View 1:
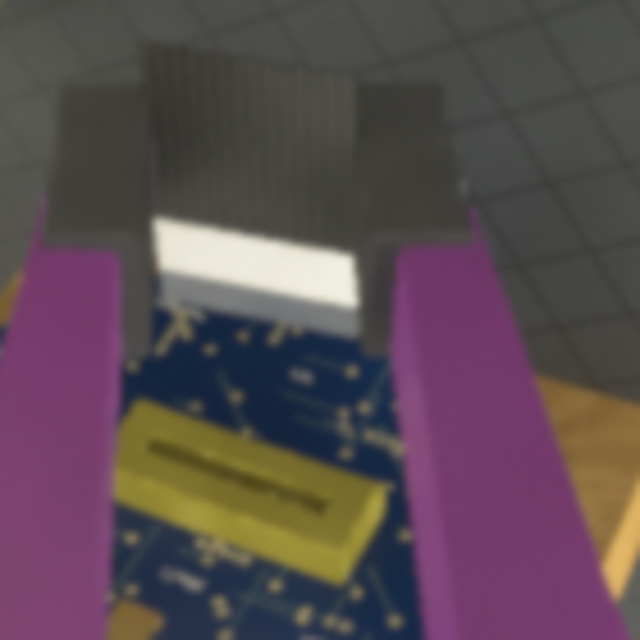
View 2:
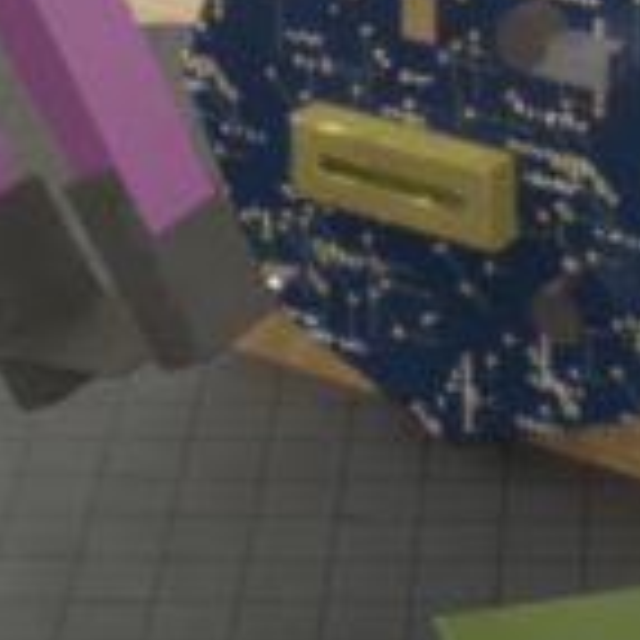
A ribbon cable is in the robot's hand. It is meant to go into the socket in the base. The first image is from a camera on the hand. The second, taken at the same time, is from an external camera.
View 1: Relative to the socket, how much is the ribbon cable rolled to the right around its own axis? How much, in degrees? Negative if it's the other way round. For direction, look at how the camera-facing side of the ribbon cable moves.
9

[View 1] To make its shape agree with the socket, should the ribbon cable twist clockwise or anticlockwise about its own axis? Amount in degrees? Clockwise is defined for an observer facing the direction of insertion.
9 degrees clockwise

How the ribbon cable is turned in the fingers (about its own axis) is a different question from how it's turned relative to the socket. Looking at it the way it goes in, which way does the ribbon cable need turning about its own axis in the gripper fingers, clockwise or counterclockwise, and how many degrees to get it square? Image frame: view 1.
19° counterclockwise

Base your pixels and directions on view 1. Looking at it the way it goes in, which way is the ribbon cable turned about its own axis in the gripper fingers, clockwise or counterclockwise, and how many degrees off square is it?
19° clockwise

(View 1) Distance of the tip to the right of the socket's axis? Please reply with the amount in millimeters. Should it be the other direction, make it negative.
3

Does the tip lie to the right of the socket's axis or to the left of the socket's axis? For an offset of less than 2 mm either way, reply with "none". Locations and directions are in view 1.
right

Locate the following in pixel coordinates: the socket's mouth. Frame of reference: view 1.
(236, 473)

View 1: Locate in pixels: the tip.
(259, 315)

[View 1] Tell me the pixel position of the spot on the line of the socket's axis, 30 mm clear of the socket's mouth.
(221, 263)

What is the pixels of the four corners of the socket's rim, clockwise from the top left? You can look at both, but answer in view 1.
(153, 434), (330, 498), (322, 512), (144, 448)

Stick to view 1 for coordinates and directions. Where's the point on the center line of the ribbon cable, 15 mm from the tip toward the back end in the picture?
(253, 194)

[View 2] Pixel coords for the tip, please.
(236, 262)

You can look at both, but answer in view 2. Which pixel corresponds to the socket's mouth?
(388, 183)

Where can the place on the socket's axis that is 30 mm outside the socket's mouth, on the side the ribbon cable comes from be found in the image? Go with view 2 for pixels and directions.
(216, 280)

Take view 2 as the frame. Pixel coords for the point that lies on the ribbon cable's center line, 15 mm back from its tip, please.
(145, 313)

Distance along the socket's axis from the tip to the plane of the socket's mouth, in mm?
23 mm

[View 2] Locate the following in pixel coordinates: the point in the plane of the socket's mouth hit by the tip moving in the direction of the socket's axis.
(368, 188)

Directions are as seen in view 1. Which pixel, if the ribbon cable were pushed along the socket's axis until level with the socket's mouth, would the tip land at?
(267, 473)

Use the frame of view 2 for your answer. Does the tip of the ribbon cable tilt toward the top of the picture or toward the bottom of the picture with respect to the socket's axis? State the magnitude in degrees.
0 degrees
